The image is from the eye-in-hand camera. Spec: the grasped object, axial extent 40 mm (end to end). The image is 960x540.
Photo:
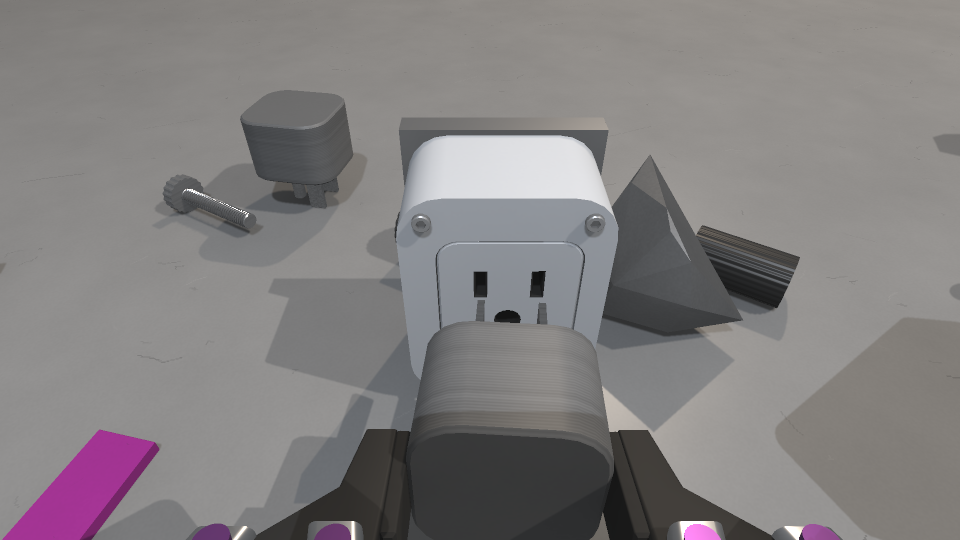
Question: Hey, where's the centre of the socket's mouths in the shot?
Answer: (508, 301)
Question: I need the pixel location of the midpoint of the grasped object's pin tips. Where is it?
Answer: (509, 329)
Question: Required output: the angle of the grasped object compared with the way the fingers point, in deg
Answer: 8°
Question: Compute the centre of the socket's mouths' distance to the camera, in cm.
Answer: 12.4 cm
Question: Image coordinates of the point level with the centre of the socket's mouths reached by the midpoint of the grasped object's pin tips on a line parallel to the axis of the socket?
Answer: (508, 302)
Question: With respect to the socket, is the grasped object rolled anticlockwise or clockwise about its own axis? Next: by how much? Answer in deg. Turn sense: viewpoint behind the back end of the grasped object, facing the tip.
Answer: clockwise, 1°
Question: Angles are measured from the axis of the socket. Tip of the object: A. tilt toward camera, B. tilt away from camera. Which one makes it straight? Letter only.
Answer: A
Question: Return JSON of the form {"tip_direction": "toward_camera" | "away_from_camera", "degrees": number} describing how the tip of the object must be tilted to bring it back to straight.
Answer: {"tip_direction": "toward_camera", "degrees": 4}
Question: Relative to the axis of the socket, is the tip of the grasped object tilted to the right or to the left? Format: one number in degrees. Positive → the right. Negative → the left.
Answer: 3
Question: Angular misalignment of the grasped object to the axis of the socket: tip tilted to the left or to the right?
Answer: right
